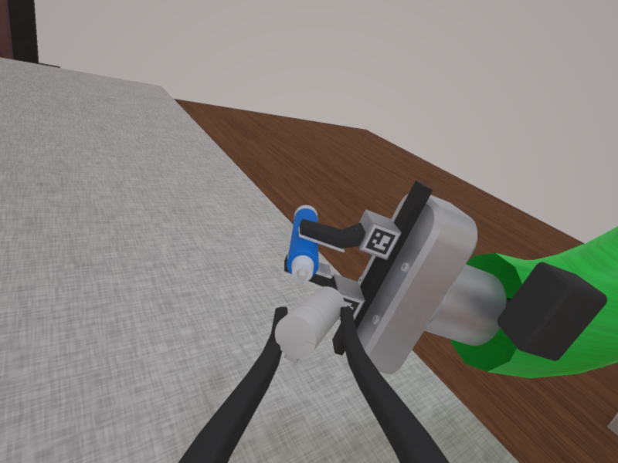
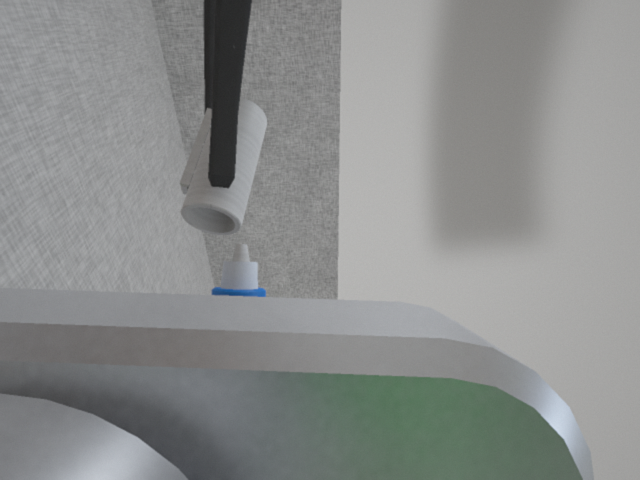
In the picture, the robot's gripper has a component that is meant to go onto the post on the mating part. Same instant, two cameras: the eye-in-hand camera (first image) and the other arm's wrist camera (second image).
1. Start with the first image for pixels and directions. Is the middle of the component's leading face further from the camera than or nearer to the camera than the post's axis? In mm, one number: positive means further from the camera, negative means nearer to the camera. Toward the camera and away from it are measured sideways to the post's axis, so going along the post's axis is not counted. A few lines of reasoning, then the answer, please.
The first image: leading end at [328, 303], post at [301, 278]
The second image: leading end at [211, 220], post at [241, 244]
Let g be the gap along the axis, d the offset away from the first image's camera, and s the offset to the right in the first image
s ≈ 11.8 mm
In the first image it looks 10.4 mm out along the axis: 0.49 g + 0.87 d - 0.07 s = 10.4
In the second image it looks 5.8 mm out along the axis: 1.0 g + 0.01 d + 0.05 s = 5.8
Solving: g = 5.1 mm, d = 10.0 mm
Answer: 10.0

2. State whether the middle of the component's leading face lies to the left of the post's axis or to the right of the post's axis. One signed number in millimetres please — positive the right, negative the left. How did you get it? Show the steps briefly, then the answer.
Leading end at [328, 303], post at [301, 278]
Gap along the axis ≈ 5.1 mm
Pushed straight on, it lands at [327, 297]
Its miss has a component of 25.5 px to the right
Scale that way ≈ 2.16 px/mm
Offset = 25.5 / 2.16 = 11.8 mm
Answer: 11.8

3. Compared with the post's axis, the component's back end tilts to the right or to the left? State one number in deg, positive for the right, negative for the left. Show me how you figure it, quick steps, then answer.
Leading end at [328, 303]
30 mm back along its center line: [303, 328]
If it were straight, that would be at [331, 348]
The difference has a component of 27.8 px to the left
At about 2.69 px/mm, that's 27.8 / 2.69 = 10.3 mm
Its back end leans asin(10.3 / 30) = 20° that way, so its leading end points to the right
Answer: -20

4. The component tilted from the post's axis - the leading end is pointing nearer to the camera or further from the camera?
Further
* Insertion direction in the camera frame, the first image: [0.00, -0.34, 0.94]
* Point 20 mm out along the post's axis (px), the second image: [244, 179]
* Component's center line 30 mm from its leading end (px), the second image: [236, 136]
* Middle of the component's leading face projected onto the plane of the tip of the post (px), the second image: [210, 240]

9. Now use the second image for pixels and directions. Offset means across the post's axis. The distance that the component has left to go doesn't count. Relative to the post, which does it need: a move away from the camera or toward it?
away

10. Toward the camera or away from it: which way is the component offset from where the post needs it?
Toward
